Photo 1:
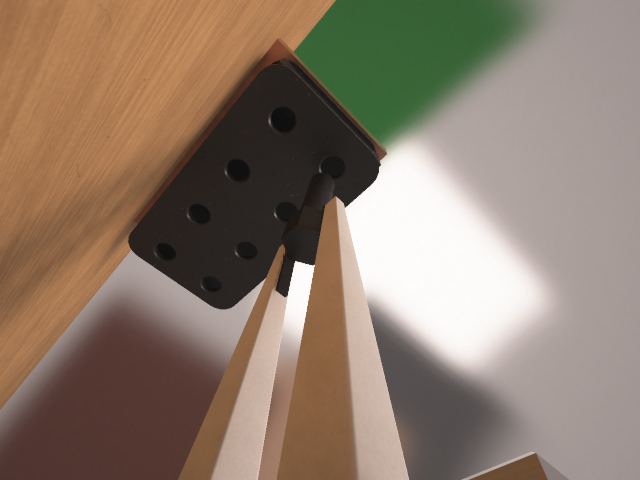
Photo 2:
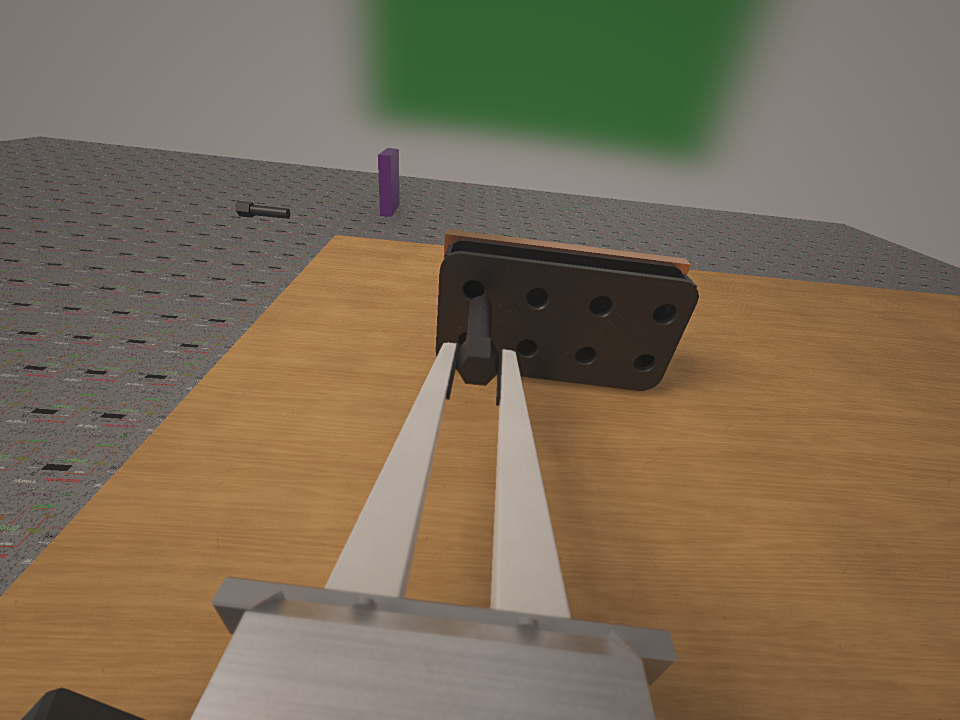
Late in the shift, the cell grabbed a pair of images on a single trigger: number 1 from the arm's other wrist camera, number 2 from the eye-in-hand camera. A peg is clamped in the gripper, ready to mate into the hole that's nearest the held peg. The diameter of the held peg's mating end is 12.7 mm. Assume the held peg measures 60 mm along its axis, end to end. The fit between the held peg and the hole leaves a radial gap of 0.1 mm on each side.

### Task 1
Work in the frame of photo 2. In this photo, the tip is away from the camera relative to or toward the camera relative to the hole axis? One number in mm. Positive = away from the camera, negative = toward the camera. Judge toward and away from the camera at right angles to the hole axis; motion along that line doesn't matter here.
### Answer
0.9
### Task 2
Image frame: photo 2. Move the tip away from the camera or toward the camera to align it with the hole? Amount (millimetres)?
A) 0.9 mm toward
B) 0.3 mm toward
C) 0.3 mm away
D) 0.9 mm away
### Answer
A
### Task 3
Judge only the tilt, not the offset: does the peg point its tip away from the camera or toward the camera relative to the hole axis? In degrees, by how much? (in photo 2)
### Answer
Toward, 2 deg
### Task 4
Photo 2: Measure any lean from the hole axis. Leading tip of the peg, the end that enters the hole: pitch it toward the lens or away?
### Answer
Away
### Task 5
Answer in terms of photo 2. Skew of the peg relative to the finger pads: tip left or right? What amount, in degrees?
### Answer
Left, 2 deg
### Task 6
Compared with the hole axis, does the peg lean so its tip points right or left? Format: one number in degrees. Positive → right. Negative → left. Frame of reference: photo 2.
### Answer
-3
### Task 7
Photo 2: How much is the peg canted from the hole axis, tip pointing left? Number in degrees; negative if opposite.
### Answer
3
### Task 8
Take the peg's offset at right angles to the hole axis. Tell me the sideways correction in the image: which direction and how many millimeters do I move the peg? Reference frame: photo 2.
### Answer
Left, 5.5 mm
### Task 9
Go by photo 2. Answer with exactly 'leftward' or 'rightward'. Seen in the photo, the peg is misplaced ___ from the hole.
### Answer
rightward
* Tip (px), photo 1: (322, 184)
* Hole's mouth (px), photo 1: (332, 168)
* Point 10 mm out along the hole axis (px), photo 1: (331, 174)
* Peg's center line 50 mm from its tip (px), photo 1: (309, 232)
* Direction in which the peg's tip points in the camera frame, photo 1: [0.10, -0.52, 0.85]
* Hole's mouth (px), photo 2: (473, 291)
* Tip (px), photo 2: (480, 305)
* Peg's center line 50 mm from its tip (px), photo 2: (478, 357)
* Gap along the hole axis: 15.7 mm
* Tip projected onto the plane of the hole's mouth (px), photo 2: (482, 294)
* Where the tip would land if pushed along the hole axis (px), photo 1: (323, 173)
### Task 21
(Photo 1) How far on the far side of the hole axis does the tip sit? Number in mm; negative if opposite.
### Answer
3.5
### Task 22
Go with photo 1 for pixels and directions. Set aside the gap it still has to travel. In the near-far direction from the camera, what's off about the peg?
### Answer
It's too far from the camera.
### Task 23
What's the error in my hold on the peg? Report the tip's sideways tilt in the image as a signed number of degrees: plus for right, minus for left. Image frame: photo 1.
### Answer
3°
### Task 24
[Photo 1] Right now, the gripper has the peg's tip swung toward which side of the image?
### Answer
Right
